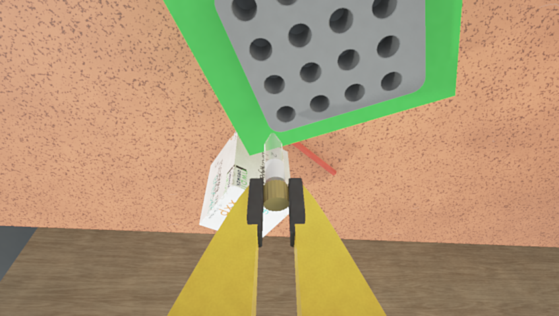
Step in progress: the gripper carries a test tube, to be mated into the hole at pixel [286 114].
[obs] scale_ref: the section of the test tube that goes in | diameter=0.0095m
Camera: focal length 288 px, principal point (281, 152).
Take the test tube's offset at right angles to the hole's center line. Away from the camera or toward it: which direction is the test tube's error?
Away from the camera.

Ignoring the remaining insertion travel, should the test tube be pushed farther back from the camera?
No.

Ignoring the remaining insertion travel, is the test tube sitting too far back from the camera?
Yes.

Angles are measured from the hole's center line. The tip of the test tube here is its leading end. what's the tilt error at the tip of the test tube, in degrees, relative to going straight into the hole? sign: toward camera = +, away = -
+6°

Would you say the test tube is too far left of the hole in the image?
Yes

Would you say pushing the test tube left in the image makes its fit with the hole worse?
Yes

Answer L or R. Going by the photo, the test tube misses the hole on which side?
L
